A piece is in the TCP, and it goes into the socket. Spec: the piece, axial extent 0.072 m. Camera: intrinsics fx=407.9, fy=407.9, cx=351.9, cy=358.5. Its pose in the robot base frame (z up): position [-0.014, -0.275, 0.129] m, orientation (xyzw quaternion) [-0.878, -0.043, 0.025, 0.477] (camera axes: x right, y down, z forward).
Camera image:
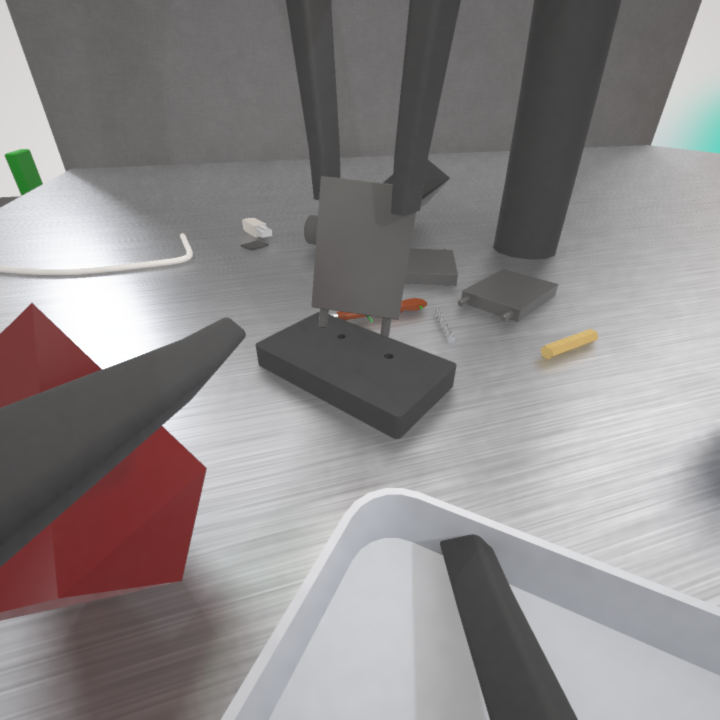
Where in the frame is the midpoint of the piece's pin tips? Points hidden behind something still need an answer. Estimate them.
[353, 331]
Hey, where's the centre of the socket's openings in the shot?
[364, 346]
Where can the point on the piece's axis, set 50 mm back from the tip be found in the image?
[365, 232]
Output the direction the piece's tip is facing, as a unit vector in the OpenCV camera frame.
[-0.11, 0.92, 0.38]
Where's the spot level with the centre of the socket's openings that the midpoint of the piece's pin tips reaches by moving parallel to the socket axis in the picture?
[353, 349]
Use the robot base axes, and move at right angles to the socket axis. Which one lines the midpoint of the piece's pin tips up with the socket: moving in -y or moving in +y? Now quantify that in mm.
+y, 4.6 mm
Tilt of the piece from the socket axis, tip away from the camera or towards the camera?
towards
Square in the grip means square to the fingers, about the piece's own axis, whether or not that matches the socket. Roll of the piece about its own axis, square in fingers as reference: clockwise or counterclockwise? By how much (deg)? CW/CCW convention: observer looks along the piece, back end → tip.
counterclockwise, 30°
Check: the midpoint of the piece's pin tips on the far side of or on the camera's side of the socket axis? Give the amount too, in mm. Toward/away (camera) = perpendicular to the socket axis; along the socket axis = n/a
camera's side, 4.2 mm
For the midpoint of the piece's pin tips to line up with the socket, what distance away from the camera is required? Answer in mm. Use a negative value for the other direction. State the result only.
4.2
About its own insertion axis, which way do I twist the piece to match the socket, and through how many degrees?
Clockwise, through 30 degrees.
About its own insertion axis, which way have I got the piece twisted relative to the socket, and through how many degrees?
Counterclockwise, through 30 degrees.
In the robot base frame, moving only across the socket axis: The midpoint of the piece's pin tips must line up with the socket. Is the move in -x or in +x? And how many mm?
+x, 5.4 mm
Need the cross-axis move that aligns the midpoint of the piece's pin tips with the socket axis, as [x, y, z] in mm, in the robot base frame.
[5.4, 4.6, 0.0]
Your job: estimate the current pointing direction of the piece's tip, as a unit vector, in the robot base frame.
[-0.09, -0.19, -0.98]
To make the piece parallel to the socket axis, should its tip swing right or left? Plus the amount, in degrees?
right, 6°
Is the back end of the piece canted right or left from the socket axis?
right
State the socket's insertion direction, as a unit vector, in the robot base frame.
[0.00, 0.00, -1.00]
